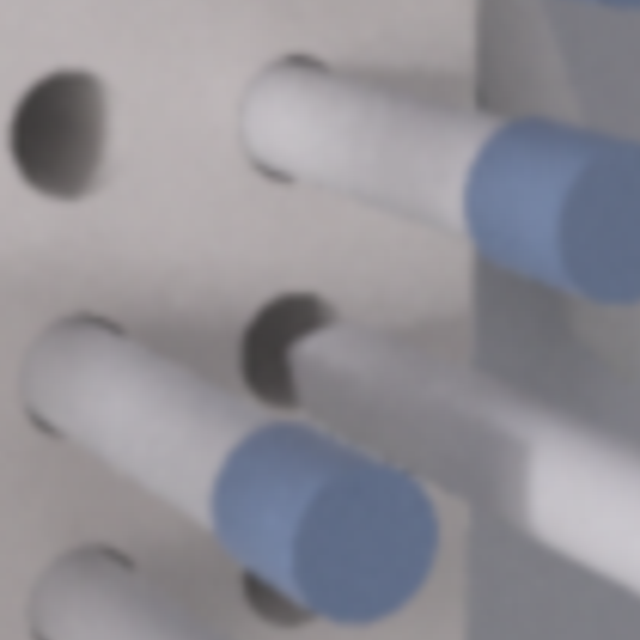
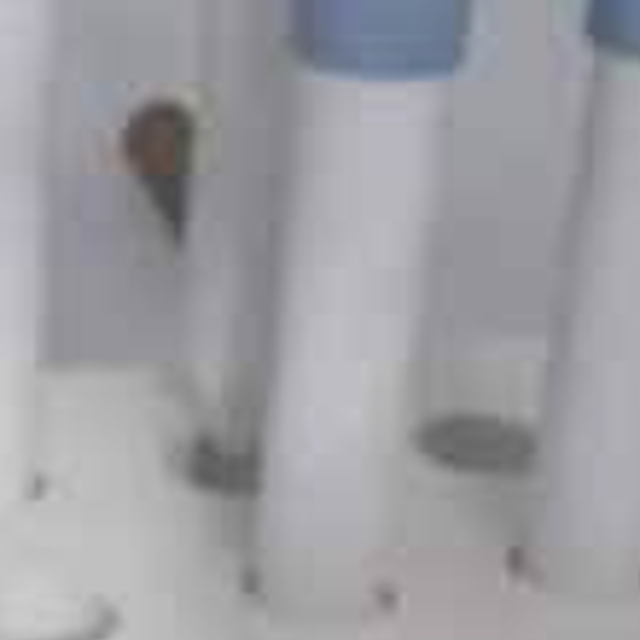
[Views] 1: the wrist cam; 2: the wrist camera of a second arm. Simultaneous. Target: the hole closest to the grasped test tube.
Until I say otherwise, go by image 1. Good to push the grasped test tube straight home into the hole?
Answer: Yes. It's lined up and straight, so push it straight in.
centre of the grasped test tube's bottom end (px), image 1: (301, 354)
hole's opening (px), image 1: (294, 351)
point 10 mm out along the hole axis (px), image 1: (350, 377)
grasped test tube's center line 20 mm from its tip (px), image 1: (416, 410)
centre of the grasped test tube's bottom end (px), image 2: (233, 447)
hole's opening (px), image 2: (231, 463)
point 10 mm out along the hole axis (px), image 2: (243, 333)
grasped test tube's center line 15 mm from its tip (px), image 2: (250, 250)
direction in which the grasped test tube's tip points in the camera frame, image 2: [-0.06, 0.80, 0.60]
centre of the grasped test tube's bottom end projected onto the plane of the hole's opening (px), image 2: (232, 462)
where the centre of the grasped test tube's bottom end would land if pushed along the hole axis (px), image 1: (294, 351)
